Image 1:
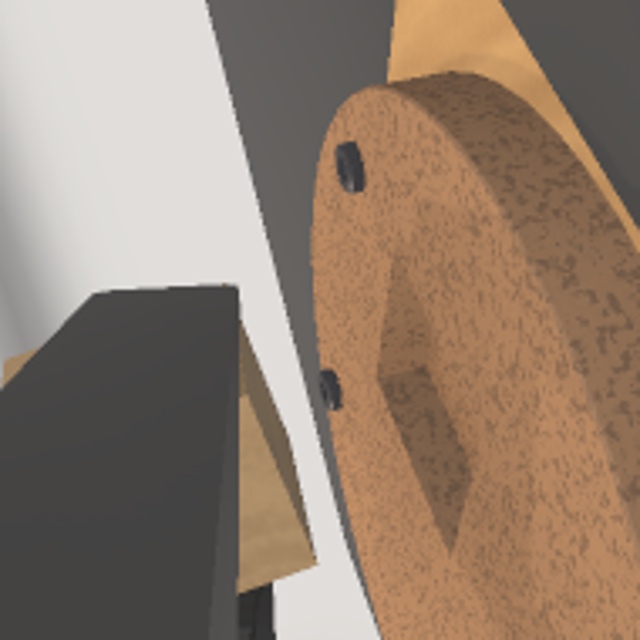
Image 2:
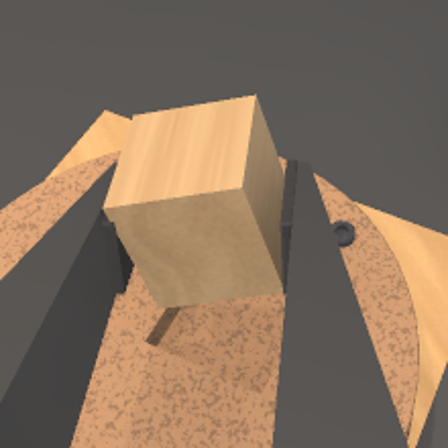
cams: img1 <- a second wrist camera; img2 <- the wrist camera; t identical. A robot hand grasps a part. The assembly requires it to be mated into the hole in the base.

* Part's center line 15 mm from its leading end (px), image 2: (204, 194)
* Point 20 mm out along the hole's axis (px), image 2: (224, 257)
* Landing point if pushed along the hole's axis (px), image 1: (410, 384)
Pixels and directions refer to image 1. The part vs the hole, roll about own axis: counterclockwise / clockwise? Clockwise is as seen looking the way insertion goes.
Counterclockwise
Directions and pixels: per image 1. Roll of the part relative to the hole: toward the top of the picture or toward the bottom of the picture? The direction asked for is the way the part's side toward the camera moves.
Up
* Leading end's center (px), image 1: (270, 419)
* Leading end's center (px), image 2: (229, 250)
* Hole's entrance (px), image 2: (233, 311)
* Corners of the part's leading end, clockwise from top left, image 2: (180, 213), (292, 197), (285, 292), (159, 309)
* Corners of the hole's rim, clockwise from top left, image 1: (393, 245), (481, 436), (450, 558), (376, 378)
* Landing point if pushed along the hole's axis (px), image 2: (236, 294)
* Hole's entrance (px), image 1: (422, 404)
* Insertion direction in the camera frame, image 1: [0.94, -0.21, 0.27]
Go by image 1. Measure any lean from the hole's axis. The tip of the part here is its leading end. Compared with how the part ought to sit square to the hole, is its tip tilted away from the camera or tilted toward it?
Toward it
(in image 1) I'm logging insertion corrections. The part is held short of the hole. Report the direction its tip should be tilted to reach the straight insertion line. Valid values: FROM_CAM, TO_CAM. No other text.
FROM_CAM
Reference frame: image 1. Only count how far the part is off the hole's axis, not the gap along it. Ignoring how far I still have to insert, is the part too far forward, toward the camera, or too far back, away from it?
It's too far back.
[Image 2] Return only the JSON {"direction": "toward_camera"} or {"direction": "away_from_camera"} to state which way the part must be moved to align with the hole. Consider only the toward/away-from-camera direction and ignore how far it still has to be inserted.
{"direction": "toward_camera"}
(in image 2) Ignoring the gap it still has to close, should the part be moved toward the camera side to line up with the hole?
Yes
